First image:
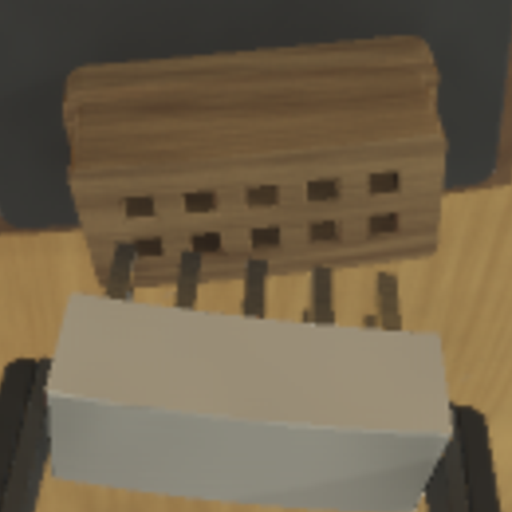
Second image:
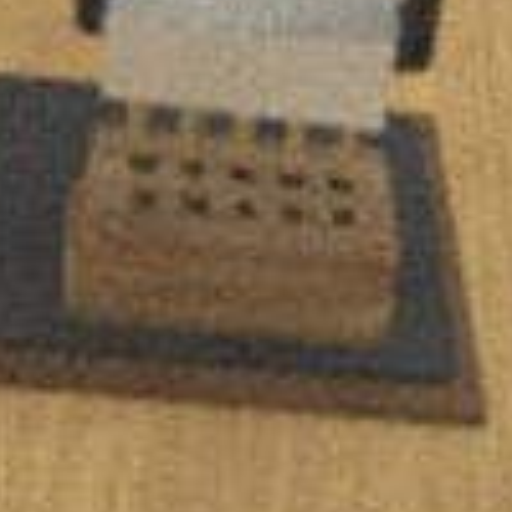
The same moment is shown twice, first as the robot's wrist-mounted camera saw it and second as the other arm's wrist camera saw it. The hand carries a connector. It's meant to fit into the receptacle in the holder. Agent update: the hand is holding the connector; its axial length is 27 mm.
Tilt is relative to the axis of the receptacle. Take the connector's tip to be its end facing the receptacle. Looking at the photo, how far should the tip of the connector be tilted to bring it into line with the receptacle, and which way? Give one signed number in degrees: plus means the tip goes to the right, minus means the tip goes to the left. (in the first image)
-6°
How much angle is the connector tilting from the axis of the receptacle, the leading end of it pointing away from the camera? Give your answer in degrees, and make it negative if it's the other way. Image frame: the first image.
5
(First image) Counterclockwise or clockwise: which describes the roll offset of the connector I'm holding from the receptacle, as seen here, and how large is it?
Clockwise, 11°.
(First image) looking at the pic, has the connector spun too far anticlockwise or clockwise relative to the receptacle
clockwise
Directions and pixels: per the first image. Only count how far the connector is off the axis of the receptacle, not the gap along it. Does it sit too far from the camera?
Yes.
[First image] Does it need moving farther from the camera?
No.
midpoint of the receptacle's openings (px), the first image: (263, 219)
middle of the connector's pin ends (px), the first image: (252, 288)
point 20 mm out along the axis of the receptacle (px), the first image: (277, 341)
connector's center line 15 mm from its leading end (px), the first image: (246, 381)
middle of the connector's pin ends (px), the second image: (242, 145)
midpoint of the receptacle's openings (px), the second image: (244, 189)
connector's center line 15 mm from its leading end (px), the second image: (249, 66)
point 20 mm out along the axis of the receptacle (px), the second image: (268, 95)
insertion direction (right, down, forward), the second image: [-0.11, 0.68, 0.72]
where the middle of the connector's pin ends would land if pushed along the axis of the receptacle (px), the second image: (230, 194)
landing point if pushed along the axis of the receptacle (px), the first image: (246, 227)
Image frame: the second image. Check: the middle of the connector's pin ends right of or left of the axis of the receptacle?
left
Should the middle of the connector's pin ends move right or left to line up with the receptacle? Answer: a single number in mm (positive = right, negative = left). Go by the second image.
2.0
